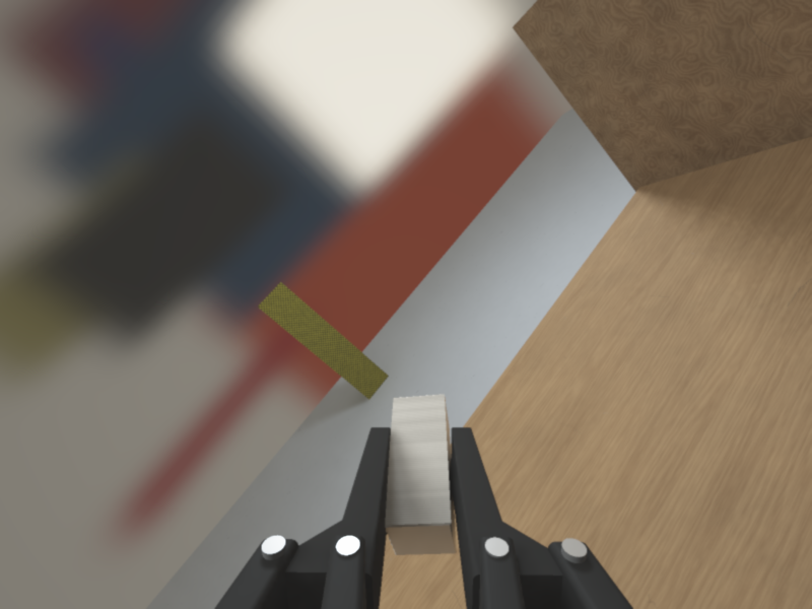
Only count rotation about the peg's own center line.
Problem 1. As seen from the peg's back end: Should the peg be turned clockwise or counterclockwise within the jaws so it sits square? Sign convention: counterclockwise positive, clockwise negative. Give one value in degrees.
-7

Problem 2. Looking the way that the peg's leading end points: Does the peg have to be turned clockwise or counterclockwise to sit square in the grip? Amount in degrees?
Clockwise, 7°

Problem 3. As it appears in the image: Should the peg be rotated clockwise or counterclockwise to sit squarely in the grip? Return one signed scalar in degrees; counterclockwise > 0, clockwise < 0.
-7
